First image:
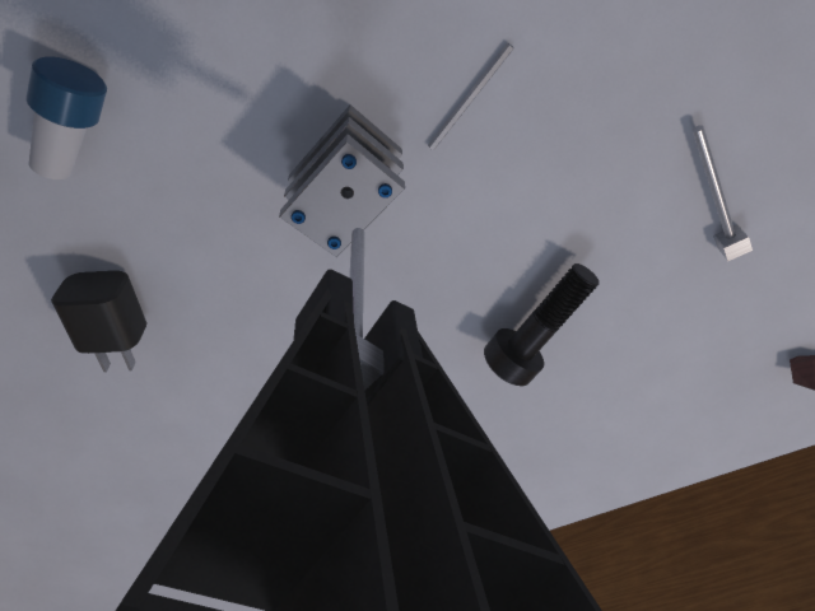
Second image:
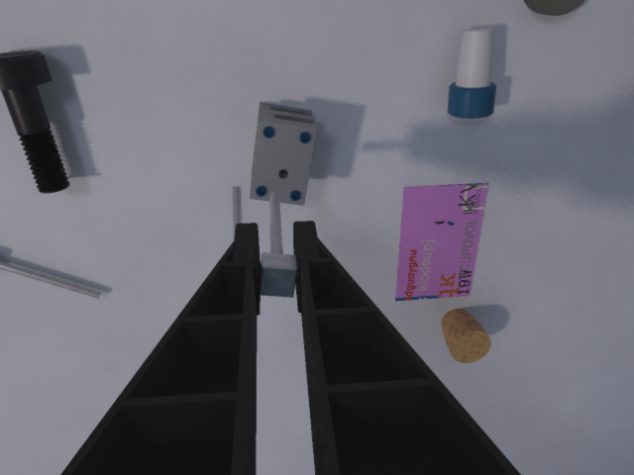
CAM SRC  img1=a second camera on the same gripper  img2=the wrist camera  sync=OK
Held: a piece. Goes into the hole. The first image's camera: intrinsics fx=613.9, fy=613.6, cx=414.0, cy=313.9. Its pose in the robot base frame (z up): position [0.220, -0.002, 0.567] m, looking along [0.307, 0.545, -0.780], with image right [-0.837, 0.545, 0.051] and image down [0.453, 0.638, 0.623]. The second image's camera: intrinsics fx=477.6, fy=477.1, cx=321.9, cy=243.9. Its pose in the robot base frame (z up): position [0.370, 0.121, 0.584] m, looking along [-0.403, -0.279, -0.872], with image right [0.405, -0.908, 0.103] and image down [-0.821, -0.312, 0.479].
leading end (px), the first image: (358, 233)
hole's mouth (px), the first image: (347, 192)
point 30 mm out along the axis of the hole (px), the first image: (344, 233)
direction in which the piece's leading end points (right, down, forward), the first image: [-0.05, -0.62, 0.78]
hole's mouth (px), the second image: (283, 174)
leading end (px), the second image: (274, 197)
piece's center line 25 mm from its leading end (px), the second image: (275, 220)
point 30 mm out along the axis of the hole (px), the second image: (285, 197)
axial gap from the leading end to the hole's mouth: 27.1 mm
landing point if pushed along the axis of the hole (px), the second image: (273, 176)
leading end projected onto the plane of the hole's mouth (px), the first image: (359, 197)
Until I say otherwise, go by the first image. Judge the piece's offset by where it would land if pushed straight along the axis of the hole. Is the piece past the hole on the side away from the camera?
Yes
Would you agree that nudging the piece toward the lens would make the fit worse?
No
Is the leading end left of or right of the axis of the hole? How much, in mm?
4.9 mm right
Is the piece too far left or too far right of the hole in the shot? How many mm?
Right, 4.9 mm
